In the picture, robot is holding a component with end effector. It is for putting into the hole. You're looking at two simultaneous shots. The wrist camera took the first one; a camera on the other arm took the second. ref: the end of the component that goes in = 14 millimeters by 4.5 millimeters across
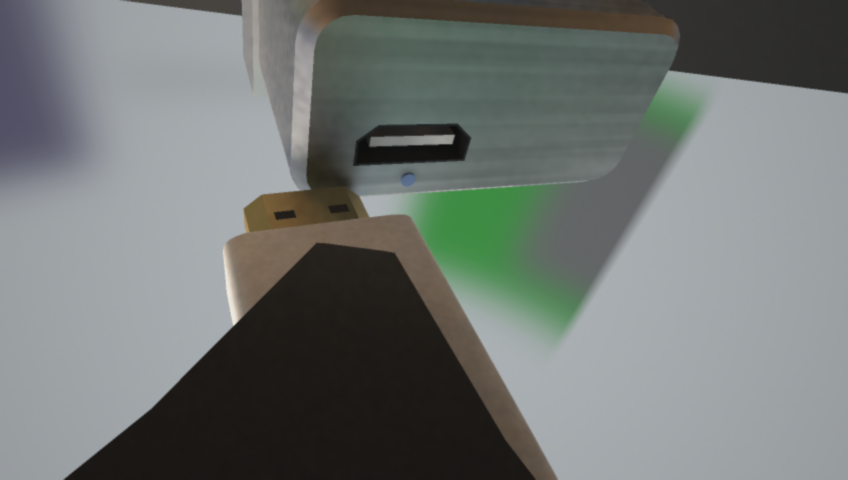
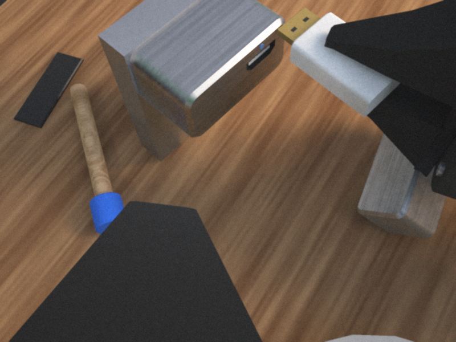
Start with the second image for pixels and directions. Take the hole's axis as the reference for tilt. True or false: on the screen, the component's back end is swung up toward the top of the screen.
False

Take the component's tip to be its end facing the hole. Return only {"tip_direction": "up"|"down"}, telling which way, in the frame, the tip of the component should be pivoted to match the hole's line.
{"tip_direction": "down"}

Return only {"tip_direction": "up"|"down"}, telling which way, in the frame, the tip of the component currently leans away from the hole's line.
{"tip_direction": "up"}

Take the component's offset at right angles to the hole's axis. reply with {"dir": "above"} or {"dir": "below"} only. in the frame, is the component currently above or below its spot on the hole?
{"dir": "above"}

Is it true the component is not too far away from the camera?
No

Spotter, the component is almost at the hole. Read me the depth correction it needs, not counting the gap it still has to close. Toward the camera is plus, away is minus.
+2.1 mm
